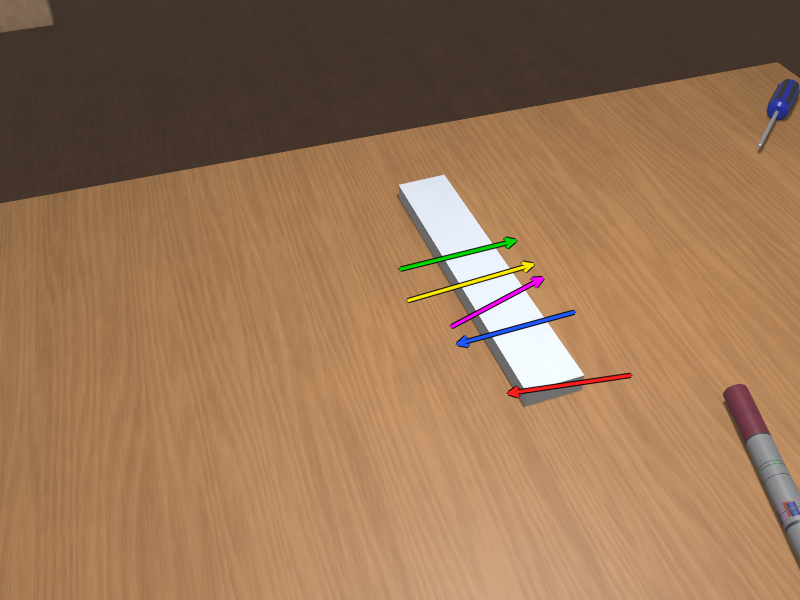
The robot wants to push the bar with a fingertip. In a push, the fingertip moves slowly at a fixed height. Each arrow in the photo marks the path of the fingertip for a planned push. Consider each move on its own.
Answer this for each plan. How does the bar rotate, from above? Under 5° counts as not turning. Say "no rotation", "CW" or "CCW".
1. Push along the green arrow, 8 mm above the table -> CW
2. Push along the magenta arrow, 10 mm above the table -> CCW
